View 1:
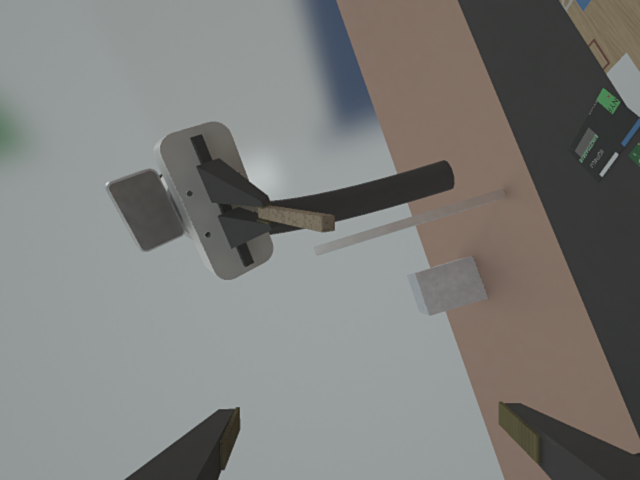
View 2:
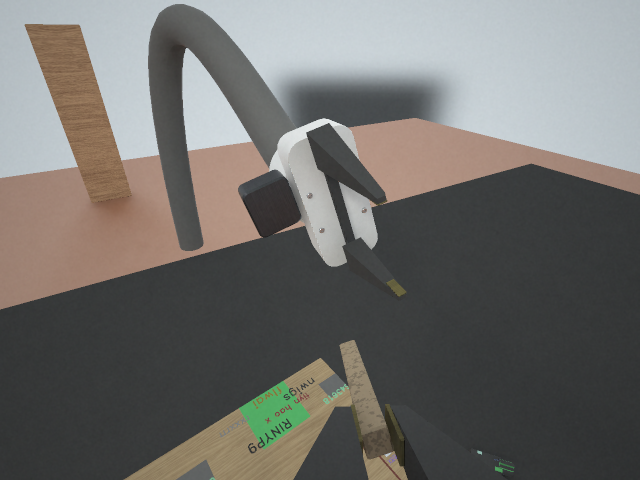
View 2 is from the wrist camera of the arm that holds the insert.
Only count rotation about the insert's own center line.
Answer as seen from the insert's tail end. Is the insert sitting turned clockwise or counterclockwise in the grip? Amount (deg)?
18° counterclockwise
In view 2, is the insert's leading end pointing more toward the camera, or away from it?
away
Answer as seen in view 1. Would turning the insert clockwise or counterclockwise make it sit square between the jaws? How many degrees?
18° counterclockwise
